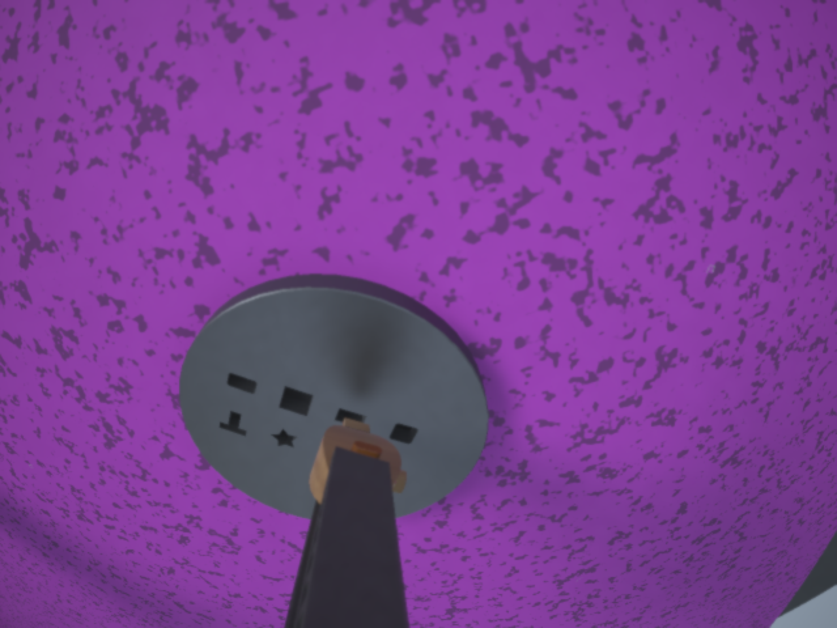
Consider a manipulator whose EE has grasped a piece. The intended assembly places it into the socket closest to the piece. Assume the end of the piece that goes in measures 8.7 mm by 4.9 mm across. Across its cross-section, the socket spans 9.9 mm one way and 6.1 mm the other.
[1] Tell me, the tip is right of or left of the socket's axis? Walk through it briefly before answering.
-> Tip at (355, 426), socket at (350, 418)
Gap along the axis ≈ 8.8 mm
Pushed straight in, it lands at (357, 409)
Its miss has a component of 5.5 px right
Scale that way ≈ 2.83 px/mm
Offset = 5.5 / 2.83 = 1.9 mm
Final answer: right

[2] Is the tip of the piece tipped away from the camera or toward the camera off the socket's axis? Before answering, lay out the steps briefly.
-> If it were straight, the piece would be seen about 44° from end-on
It's seen about 34° from end-on
Its back end leans 44 - 34 = 10° toward the camera, so its tip points away from the camera
Final answer: away

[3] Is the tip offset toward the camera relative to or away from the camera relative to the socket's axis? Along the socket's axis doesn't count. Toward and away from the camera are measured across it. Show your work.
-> Tip at (355, 426), socket at (350, 418)
Gap along the axis ≈ 8.8 mm
Pushed straight in, it lands at (357, 409)
Its miss has a component of 9.7 px toward the camera
Scale that way ≈ 2.09 px/mm
Offset = 9.7 / 2.09 = 4.6 mm
Final answer: toward

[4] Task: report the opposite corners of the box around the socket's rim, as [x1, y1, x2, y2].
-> [334, 408, 366, 428]

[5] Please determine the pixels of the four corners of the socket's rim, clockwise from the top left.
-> (339, 408), (366, 416), (361, 428), (334, 420)

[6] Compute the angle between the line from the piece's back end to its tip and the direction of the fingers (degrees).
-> 5 degrees

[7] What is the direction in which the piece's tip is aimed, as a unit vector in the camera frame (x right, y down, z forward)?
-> [-0.13, -0.36, 0.92]

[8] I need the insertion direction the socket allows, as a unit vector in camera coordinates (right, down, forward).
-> [-0.04, -0.50, 0.86]

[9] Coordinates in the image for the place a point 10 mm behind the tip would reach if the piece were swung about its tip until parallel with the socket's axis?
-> (352, 447)
